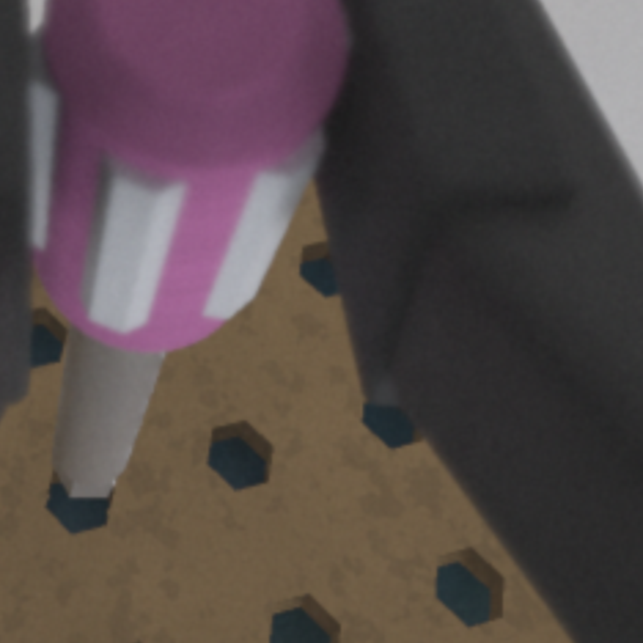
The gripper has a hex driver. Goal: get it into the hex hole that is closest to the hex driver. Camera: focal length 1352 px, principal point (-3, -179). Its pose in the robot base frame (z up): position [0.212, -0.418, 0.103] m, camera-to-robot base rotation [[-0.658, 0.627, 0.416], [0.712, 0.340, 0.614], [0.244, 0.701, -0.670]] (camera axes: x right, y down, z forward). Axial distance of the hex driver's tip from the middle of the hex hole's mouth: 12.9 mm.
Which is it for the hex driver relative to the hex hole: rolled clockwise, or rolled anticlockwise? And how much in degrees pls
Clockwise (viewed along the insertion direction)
Clockwise, 14°
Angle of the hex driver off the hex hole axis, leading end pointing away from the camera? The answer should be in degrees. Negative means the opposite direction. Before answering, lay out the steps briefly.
If it were straight, the hex driver would be seen about 19° from end-on
It's seen about 12° from end-on
Its back end leans 19 - 12 = 7° nearer to the camera, so its leading end points further from the camera
So: 7
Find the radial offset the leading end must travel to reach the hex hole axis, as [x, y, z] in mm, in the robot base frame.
[0.0, 0.0, -0.1]
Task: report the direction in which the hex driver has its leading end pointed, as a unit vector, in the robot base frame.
[0.71, 0.70, -0.12]
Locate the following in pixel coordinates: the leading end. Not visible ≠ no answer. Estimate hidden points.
(87, 463)
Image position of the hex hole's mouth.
(79, 496)
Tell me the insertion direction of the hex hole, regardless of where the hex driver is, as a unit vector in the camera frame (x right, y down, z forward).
[-0.03, 0.70, 0.72]
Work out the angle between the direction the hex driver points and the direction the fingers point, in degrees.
74°
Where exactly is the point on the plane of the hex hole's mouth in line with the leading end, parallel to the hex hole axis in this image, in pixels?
(79, 497)
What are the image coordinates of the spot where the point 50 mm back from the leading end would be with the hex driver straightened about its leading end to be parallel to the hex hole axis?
(125, 285)
